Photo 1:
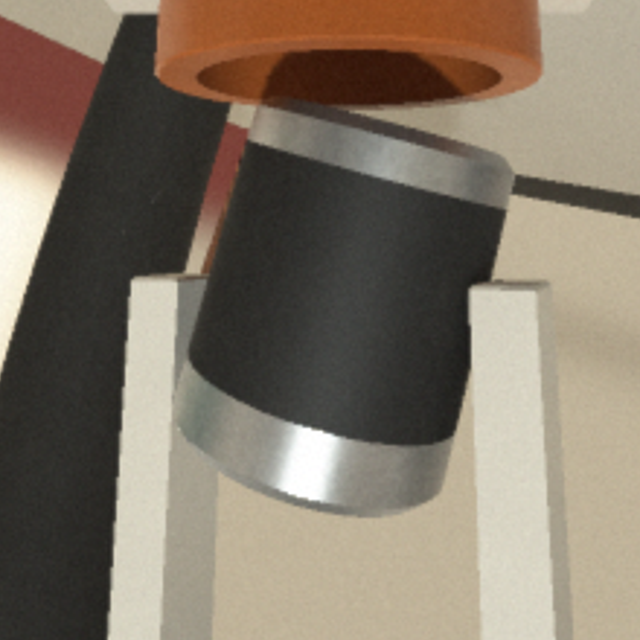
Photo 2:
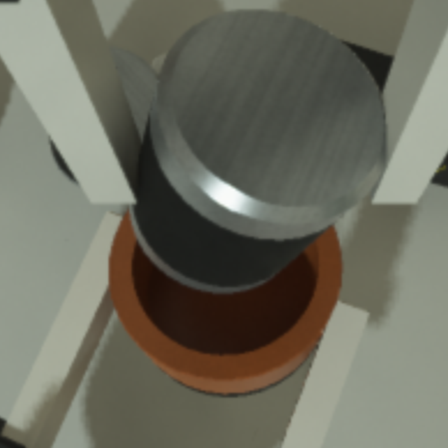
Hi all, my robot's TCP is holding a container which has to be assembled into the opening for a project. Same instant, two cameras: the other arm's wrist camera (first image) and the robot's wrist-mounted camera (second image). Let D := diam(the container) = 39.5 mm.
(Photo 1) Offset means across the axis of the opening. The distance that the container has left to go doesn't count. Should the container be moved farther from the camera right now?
No
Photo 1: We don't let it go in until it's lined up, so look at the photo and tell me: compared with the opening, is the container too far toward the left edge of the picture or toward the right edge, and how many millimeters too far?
Toward the right edge, 5.6 mm
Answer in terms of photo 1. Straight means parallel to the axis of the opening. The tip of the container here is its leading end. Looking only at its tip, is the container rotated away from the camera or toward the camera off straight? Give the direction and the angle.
Toward the camera, 5°
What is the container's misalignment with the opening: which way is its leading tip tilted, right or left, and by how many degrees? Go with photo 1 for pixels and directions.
Right, 15 degrees
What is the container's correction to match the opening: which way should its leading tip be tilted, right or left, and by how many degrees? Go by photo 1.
Left, 15 degrees
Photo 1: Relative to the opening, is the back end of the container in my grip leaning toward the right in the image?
No
